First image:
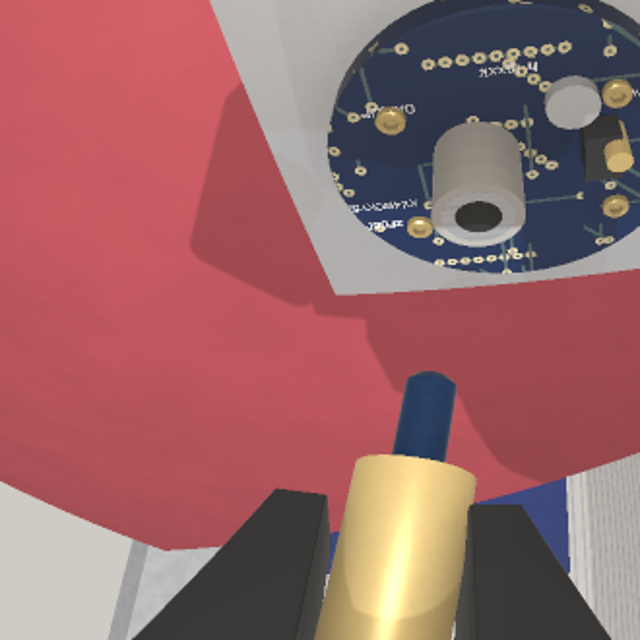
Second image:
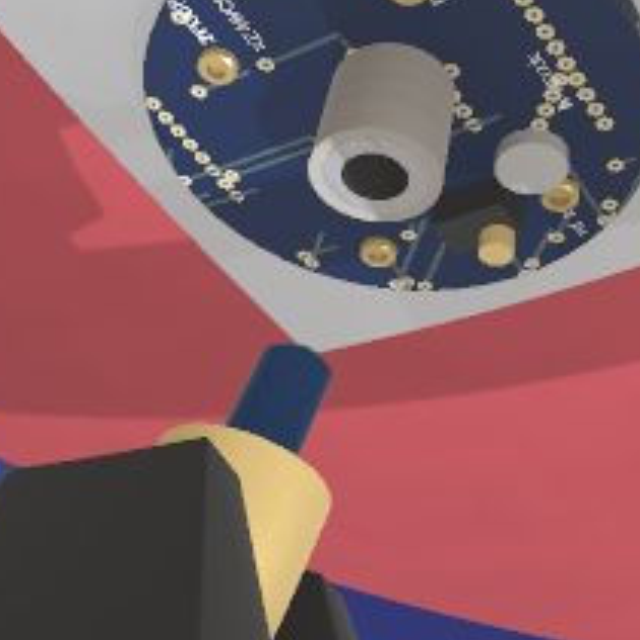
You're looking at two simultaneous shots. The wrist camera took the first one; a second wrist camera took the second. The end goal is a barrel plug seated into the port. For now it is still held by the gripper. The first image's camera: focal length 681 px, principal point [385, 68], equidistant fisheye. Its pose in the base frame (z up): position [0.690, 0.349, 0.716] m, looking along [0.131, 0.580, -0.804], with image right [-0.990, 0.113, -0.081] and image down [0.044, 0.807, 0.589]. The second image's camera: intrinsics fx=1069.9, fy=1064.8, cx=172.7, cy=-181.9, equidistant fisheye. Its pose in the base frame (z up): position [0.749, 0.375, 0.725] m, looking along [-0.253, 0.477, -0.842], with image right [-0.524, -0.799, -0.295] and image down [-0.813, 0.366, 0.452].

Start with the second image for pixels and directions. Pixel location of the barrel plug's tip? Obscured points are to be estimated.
[299, 359]
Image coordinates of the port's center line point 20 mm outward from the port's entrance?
[332, 355]
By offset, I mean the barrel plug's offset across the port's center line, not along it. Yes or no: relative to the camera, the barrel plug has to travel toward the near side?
No
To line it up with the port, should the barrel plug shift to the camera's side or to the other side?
the other side
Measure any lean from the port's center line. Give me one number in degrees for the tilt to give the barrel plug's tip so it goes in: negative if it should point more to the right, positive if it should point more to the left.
+7°
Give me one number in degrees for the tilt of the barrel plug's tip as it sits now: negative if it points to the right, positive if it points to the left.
-7°
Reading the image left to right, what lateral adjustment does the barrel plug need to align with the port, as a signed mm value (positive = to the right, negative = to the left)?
+2.3 mm
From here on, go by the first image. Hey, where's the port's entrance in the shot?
[478, 217]
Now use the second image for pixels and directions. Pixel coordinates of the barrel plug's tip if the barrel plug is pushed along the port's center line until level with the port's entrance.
[358, 136]
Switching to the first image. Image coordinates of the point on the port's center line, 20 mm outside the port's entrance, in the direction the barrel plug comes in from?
[480, 349]
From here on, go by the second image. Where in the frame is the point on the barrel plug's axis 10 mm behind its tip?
[248, 467]
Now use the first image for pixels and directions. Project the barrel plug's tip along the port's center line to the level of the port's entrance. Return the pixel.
[439, 213]
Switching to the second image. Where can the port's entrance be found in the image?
[374, 177]
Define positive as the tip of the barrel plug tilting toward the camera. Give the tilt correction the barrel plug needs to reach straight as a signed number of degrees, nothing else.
3
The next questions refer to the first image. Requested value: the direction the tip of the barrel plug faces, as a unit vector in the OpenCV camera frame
[0.18, -0.65, 0.74]
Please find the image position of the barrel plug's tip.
[432, 378]
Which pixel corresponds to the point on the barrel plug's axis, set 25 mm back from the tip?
[390, 604]
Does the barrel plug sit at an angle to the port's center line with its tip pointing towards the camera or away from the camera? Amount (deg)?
Towards, 4 deg
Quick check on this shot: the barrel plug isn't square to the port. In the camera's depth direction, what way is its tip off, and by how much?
Toward the camera, 4°
